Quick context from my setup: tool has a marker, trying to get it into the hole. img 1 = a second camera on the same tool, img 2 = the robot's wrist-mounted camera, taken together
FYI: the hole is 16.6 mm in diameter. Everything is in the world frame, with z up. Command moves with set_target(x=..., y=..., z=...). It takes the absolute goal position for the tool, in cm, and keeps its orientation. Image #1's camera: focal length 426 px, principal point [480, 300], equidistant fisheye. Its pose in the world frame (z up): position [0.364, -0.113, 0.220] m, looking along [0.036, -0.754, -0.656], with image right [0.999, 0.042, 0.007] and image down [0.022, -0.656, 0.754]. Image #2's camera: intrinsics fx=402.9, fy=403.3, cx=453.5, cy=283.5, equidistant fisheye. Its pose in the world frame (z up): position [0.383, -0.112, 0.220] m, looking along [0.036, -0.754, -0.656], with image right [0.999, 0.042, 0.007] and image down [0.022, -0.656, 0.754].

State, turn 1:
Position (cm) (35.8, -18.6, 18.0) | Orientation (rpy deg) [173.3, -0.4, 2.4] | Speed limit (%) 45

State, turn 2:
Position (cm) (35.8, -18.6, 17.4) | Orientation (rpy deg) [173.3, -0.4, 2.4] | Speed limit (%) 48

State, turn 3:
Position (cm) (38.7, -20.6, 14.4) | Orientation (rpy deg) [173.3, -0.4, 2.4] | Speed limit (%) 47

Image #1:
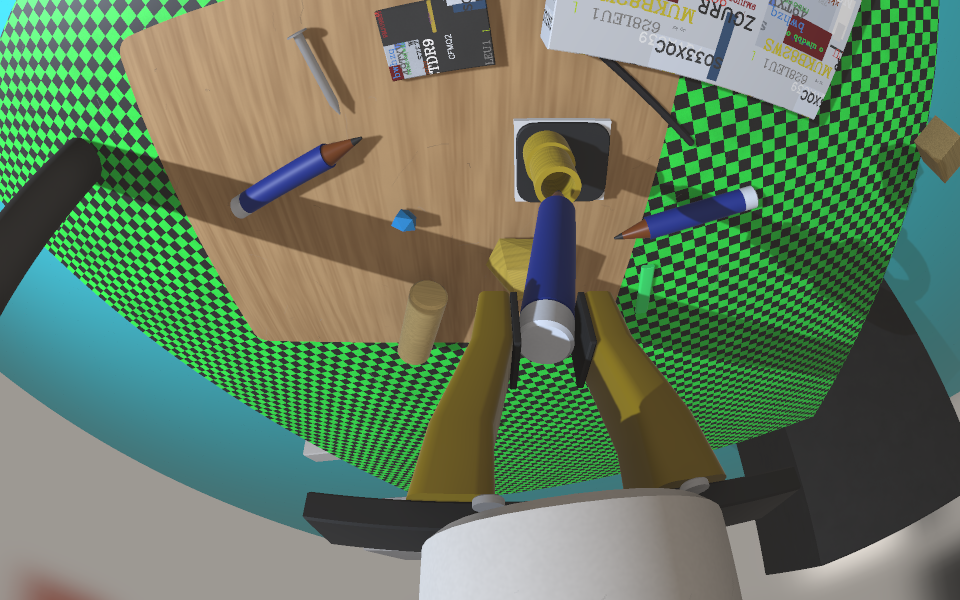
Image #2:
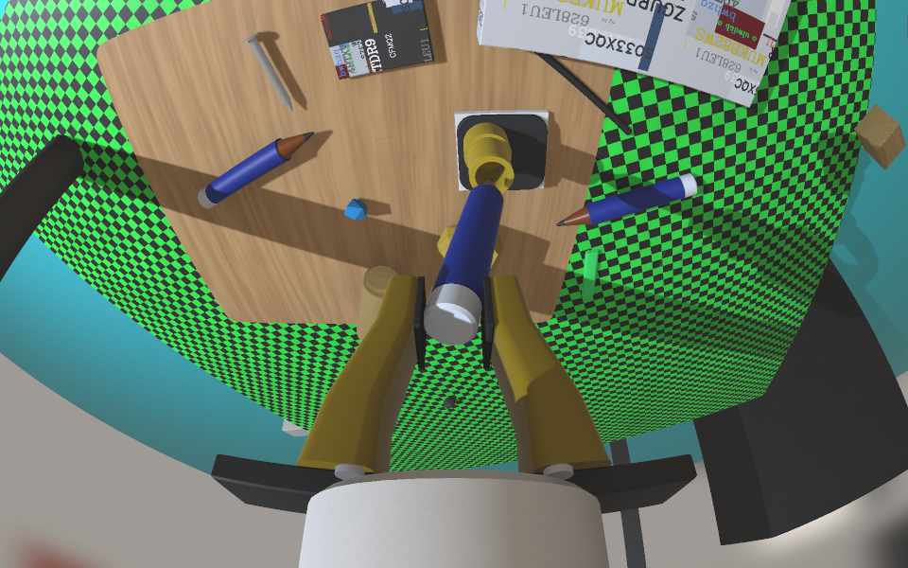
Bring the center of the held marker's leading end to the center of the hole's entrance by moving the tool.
set_target(x=38.7, y=-20.5, z=14.2)

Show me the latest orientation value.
[173.3, -0.4, 2.4]
